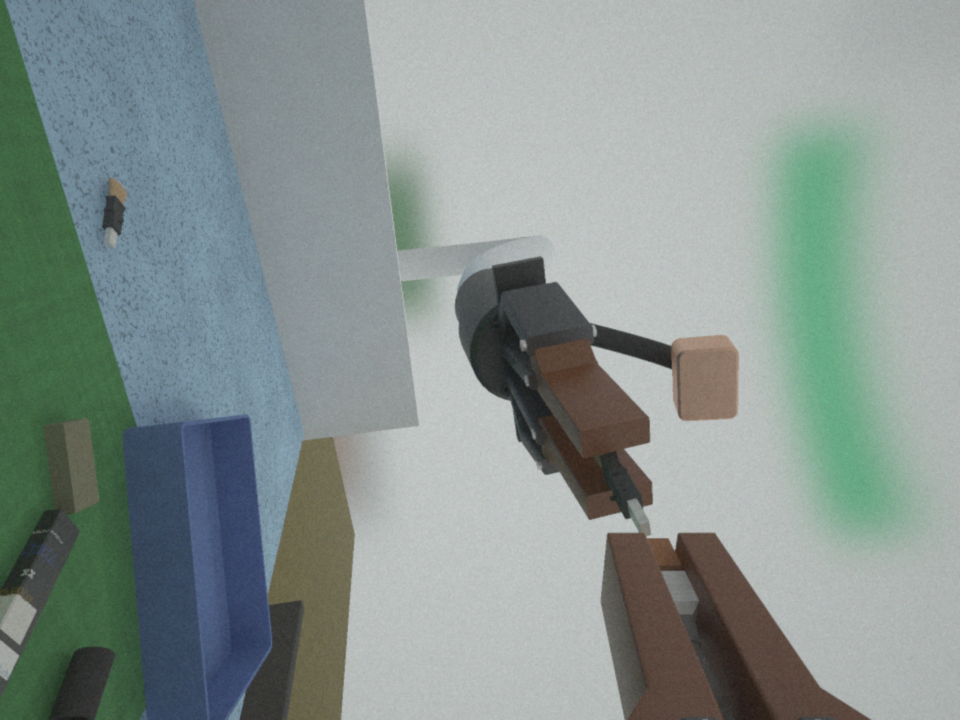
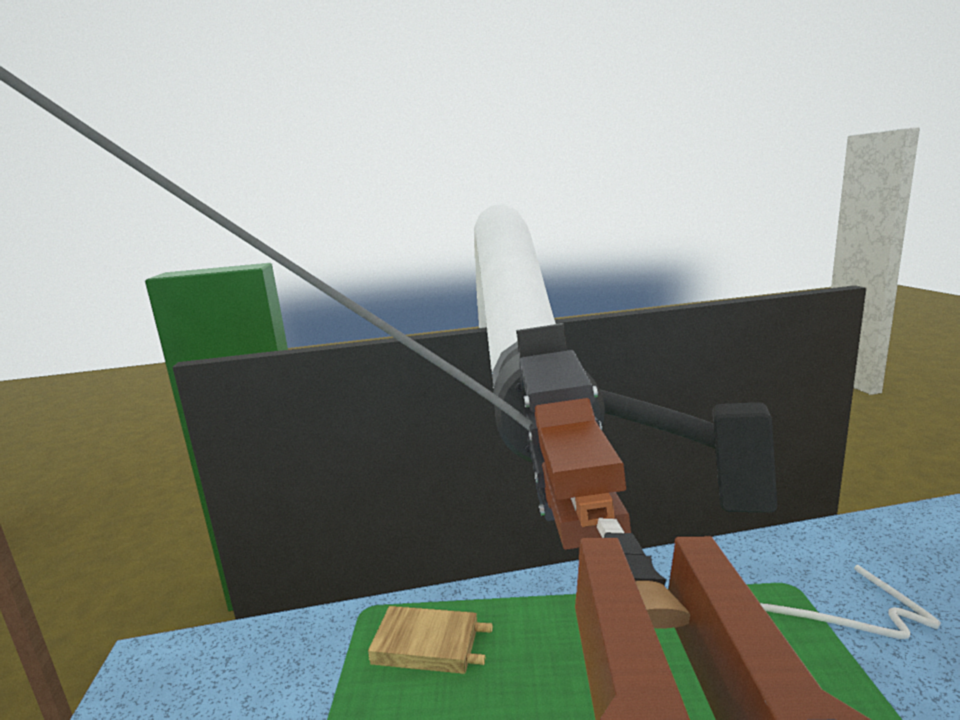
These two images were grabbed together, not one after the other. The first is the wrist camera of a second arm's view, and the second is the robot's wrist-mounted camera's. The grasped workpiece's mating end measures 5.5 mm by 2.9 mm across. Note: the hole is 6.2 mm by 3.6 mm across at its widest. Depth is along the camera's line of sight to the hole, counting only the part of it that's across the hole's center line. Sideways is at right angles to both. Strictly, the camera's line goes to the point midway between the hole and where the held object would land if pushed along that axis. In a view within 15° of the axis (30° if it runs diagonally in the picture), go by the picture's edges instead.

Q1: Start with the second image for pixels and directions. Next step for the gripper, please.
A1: Swing the grasped workpiece's back end 3° left and 9° towards the camera, pivoting on its tip. Twist it 15° counterclockwise, as seen from its back end. Move the grasped workpiece 1.3 mm left and 0.6 mm away from the camera. Then slide it straight in.
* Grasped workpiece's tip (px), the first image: (645, 529)
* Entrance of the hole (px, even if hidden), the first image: (650, 553)
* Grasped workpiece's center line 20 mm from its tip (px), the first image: (620, 484)
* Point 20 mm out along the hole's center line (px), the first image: (631, 508)
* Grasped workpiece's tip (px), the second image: (606, 522)
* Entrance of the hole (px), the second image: (597, 513)
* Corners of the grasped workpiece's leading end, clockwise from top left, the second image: (598, 518), (615, 519), (614, 527), (596, 526)
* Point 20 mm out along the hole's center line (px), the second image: (612, 545)
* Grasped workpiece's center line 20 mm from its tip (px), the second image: (630, 564)
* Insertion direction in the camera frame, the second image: [0.00, -0.17, 0.99]
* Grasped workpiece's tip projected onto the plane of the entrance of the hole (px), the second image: (600, 510)
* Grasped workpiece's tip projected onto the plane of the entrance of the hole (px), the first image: (654, 550)
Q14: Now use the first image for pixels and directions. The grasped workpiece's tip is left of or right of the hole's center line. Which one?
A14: Right
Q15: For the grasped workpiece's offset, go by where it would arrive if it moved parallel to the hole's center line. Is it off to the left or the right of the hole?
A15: right
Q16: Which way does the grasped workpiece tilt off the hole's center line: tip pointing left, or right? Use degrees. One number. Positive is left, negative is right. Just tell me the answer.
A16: -5
